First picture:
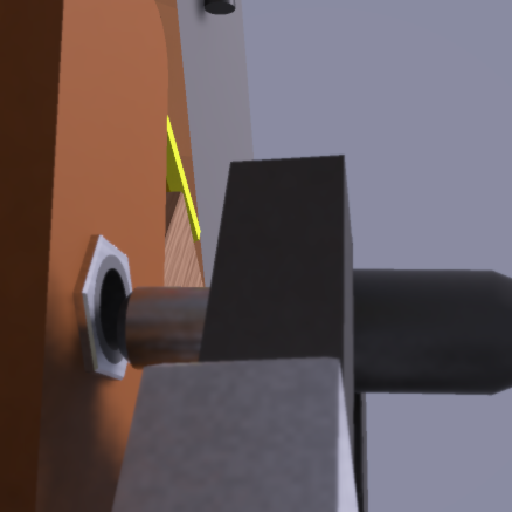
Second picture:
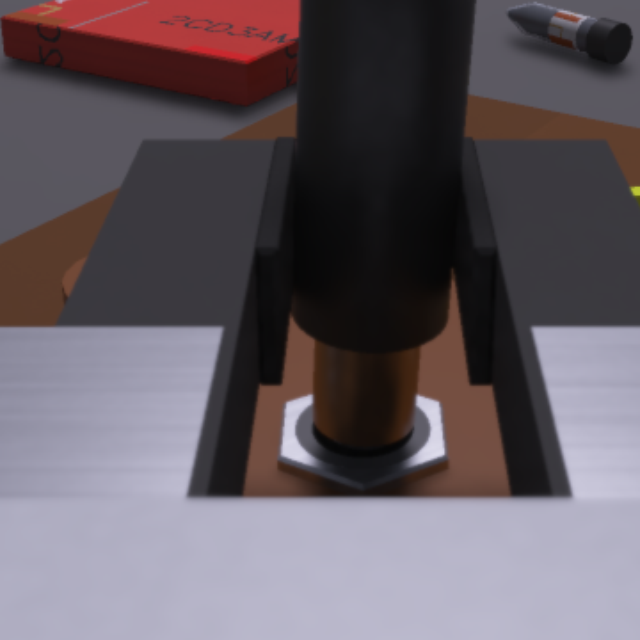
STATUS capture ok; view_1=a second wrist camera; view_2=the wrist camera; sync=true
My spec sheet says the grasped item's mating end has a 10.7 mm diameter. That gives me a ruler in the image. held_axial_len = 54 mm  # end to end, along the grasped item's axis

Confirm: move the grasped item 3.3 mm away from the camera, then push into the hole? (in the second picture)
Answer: No. Tilt the grasped item's back end 3° left, pivoting on its tip. Then make that move, and slide it straight in.
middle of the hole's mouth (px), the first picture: (113, 309)
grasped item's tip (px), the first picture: (125, 327)
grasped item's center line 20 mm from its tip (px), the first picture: (279, 329)
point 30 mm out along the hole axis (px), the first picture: (339, 298)
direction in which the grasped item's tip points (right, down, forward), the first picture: [-1.00, -0.01, 0.07]
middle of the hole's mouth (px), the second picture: (362, 427)
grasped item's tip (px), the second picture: (362, 427)
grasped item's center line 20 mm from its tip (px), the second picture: (372, 256)
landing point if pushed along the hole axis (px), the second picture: (362, 446)
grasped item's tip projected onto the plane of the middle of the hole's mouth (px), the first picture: (108, 328)

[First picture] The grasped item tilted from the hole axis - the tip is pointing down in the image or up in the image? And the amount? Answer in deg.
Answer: 3° up

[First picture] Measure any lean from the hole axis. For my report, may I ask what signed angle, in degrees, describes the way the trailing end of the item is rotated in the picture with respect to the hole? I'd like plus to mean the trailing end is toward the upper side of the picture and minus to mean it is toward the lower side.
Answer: -3°
